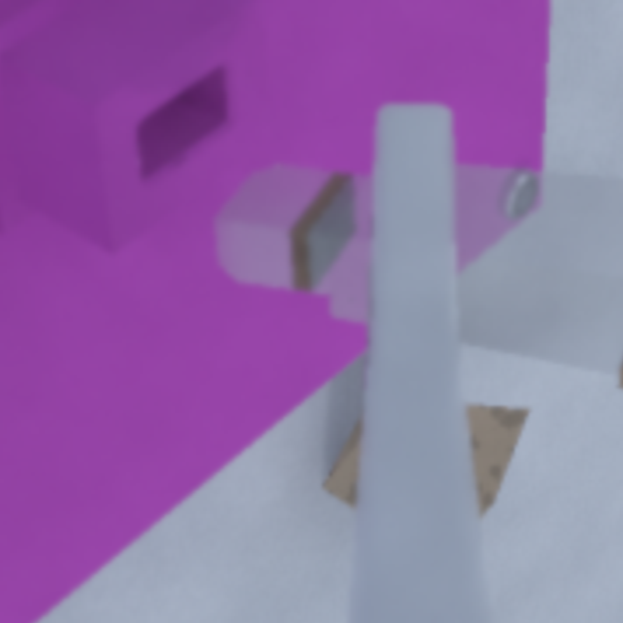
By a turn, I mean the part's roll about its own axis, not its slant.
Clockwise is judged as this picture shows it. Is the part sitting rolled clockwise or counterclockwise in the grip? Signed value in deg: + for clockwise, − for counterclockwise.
11
